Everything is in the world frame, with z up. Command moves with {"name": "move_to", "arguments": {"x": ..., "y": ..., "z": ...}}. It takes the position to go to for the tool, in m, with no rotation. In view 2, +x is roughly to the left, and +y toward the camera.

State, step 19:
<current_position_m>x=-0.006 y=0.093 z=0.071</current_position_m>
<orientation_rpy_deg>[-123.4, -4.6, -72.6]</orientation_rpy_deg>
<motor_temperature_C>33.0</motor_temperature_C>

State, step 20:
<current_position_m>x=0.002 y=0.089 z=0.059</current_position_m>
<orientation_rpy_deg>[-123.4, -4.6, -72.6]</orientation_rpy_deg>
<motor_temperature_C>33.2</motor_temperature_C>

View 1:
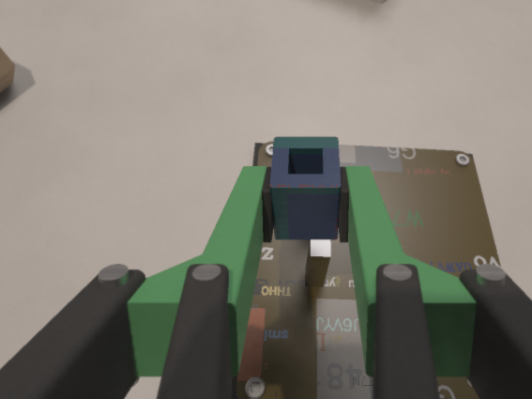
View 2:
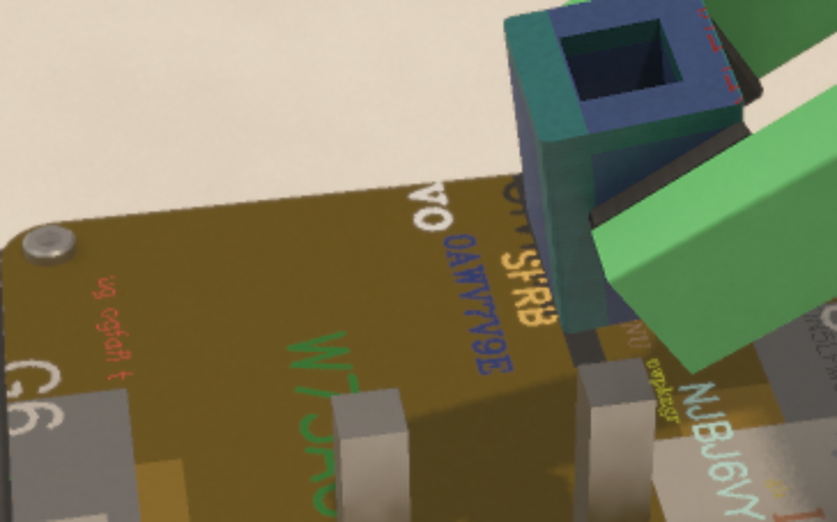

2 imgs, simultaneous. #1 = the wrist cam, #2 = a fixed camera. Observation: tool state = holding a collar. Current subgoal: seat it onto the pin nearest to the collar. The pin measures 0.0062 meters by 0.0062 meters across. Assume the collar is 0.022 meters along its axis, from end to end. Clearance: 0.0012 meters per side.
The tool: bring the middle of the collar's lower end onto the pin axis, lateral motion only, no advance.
{"name": "move_to", "arguments": {"x": 0.004, "y": 0.084, "z": 0.059}}
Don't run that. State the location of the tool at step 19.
x=-0.006 y=0.093 z=0.071
